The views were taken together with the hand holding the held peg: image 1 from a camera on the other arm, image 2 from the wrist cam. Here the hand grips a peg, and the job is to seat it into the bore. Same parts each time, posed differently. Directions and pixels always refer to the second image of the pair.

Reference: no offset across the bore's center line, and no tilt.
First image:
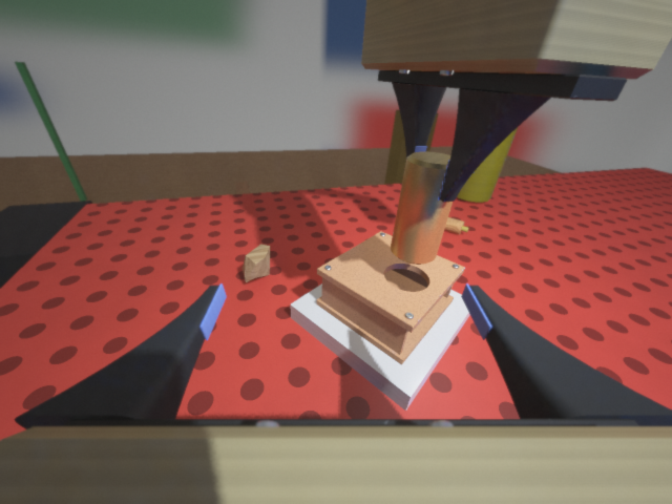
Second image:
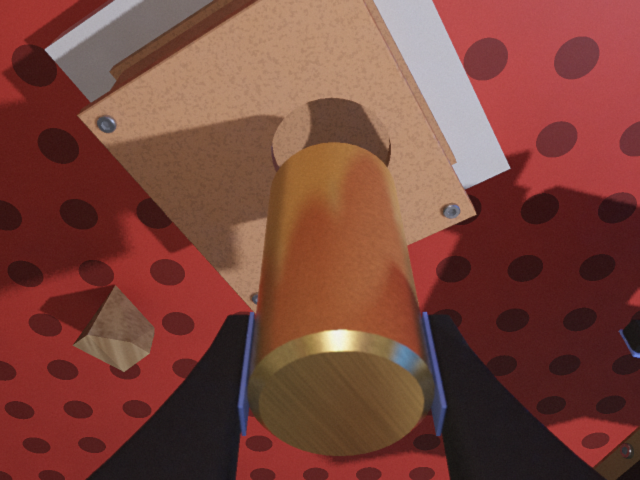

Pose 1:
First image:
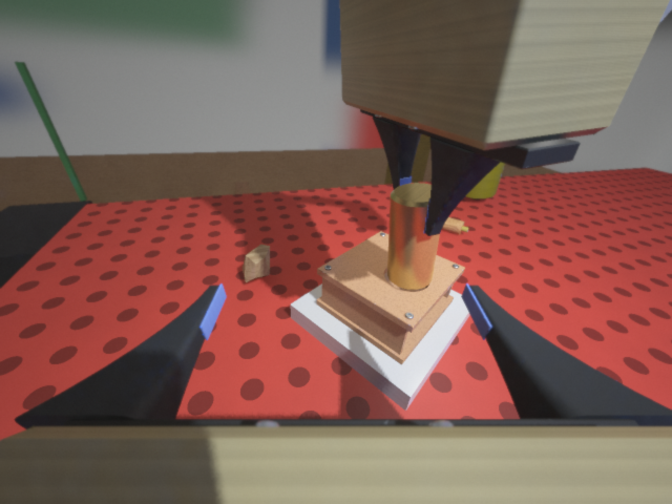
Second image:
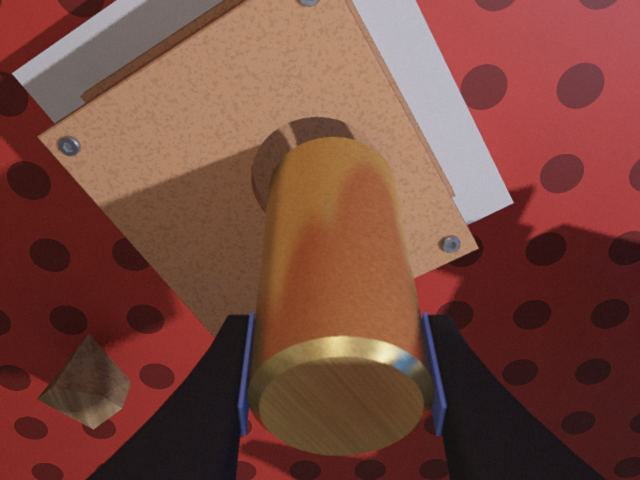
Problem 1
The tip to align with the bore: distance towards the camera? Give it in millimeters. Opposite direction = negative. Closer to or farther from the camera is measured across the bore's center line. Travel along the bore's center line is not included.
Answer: 1
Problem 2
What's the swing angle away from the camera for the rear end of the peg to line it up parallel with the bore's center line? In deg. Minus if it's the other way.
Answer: -8
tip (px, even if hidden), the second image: [332, 188]
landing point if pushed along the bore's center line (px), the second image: [331, 182]

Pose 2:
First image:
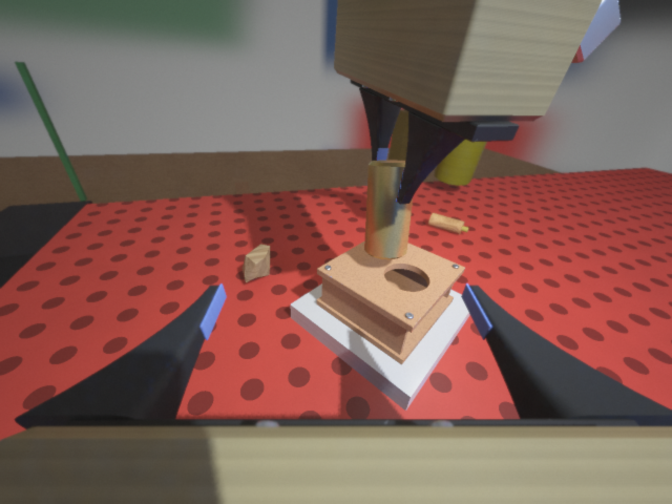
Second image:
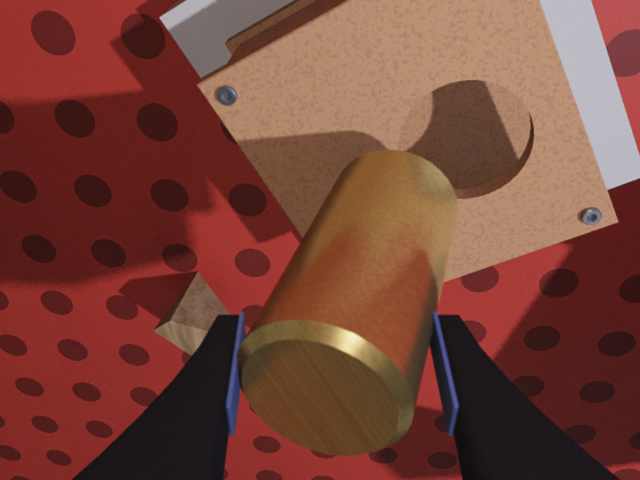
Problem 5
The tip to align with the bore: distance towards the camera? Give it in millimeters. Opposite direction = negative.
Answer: 7
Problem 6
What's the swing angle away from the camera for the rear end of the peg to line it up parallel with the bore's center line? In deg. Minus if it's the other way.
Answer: 3
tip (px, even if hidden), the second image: [395, 203]
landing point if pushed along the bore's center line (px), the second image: [395, 178]

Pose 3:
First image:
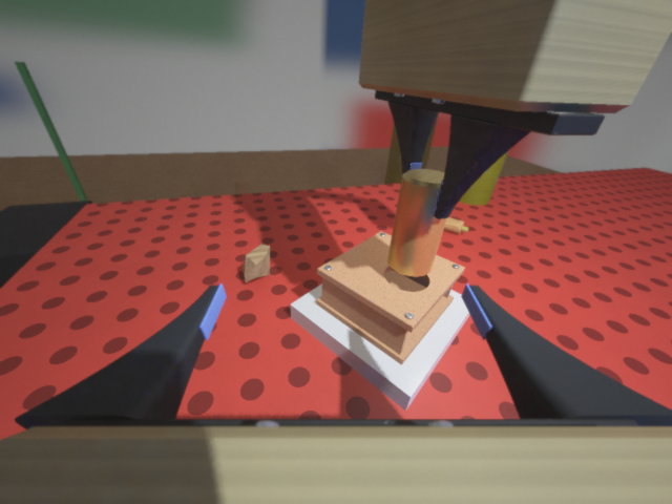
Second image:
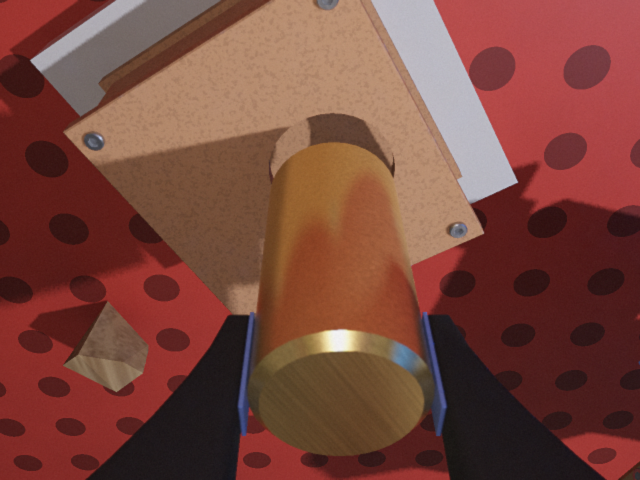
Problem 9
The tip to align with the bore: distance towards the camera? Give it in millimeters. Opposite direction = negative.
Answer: 0
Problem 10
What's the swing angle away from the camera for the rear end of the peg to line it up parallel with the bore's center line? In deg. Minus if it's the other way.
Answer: 0
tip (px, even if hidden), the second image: [332, 194]
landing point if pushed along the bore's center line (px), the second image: [331, 173]

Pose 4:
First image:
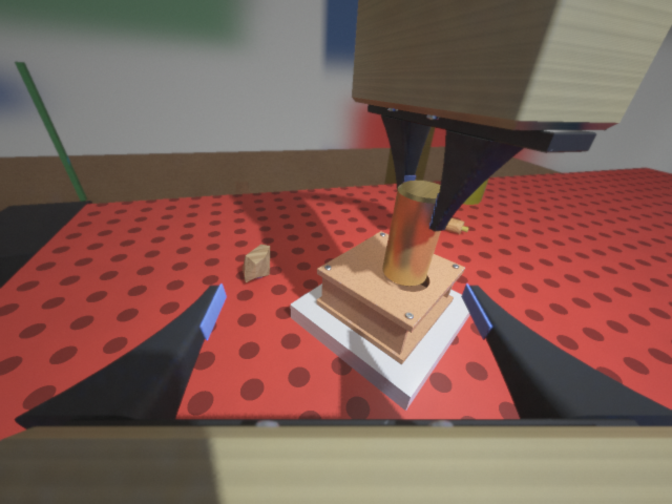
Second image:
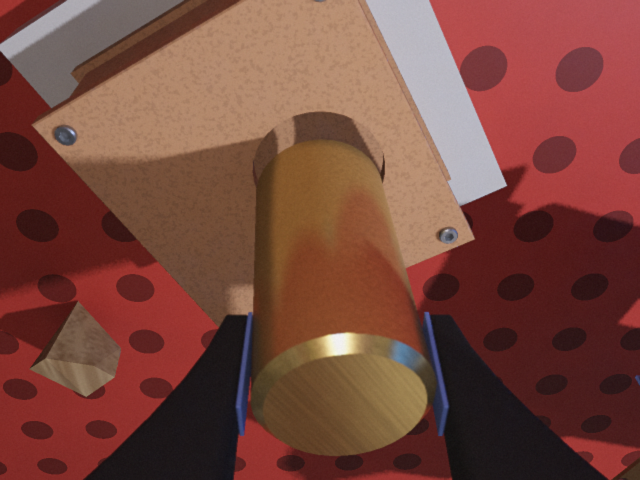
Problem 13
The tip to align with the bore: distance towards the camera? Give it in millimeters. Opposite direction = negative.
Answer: 3
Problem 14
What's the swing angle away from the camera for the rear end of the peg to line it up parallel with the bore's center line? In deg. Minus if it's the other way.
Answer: -1
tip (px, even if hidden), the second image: [319, 191]
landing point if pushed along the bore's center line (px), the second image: [318, 183]

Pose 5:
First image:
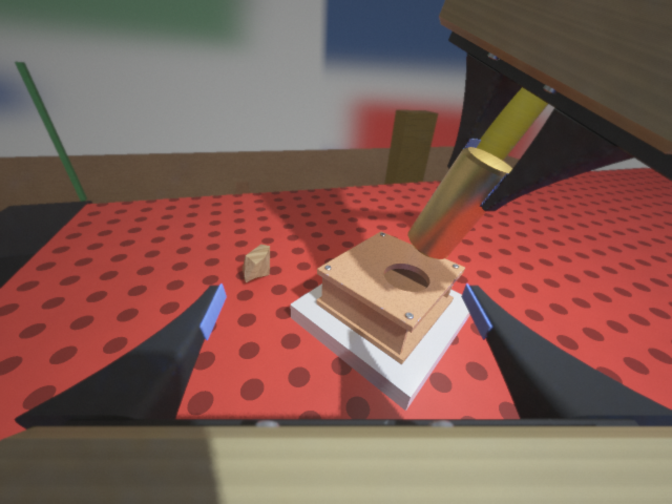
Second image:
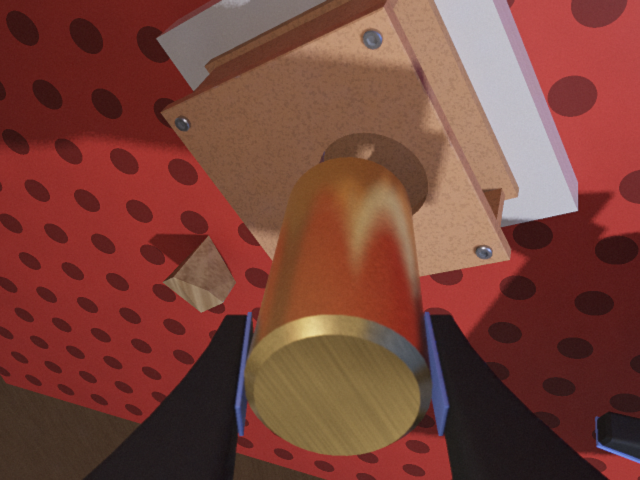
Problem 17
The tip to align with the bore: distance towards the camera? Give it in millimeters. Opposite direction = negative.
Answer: -9
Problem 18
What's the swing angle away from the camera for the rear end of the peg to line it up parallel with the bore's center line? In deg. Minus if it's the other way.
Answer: 16
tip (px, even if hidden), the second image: [349, 210]
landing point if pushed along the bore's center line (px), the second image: [374, 152]
